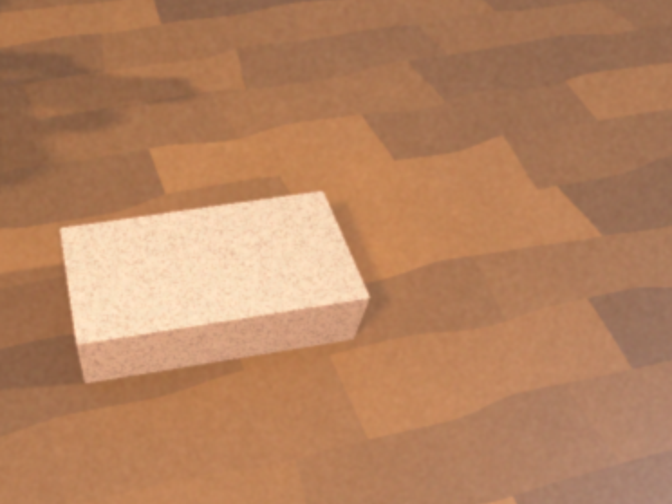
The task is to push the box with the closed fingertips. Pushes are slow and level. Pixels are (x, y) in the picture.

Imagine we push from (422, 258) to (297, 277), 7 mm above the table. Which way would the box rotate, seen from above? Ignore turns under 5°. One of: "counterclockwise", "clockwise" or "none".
none
